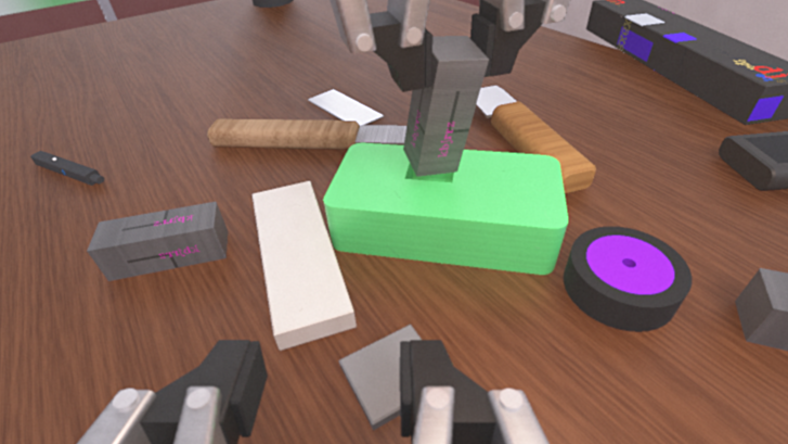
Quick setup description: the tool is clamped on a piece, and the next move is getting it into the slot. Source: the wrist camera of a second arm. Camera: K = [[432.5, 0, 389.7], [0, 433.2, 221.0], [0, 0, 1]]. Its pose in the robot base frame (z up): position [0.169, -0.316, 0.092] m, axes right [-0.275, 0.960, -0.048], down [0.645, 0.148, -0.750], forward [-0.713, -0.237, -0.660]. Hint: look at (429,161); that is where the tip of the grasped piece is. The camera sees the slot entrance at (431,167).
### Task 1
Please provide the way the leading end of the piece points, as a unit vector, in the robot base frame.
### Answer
[-0.04, -0.17, -0.99]
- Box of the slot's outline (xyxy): [404, 153, 456, 182]
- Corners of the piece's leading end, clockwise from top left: (403,149), (441,146), (457,172), (416,177)

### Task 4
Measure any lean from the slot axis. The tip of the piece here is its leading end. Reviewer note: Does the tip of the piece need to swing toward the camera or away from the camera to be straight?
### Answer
The tip needs to swing 4° toward the camera.

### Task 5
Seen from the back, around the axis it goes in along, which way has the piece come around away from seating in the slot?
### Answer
Counterclockwise

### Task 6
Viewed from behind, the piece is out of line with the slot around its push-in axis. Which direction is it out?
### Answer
Counterclockwise

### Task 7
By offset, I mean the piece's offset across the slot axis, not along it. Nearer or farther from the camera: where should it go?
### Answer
farther

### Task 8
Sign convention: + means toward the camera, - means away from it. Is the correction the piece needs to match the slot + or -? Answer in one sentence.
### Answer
The correction is -.
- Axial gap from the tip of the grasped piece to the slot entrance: 7 mm
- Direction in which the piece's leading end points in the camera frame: [-0.10, 0.69, 0.72]

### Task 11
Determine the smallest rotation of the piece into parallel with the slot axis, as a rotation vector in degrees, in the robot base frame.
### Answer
[10, -2, 0]

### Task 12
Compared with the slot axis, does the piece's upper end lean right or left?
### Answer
Right

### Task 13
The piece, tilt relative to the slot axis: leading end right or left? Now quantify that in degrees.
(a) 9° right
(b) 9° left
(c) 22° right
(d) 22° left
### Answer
b

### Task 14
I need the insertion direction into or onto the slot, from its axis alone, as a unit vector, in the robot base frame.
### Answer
[0.00, 0.00, -1.00]
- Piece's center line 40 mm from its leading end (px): (449,69)

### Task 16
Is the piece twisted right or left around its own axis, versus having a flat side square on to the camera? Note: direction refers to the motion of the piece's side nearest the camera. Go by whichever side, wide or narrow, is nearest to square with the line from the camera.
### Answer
Right
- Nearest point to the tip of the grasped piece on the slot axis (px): (431,153)
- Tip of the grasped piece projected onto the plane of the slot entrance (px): (429,174)
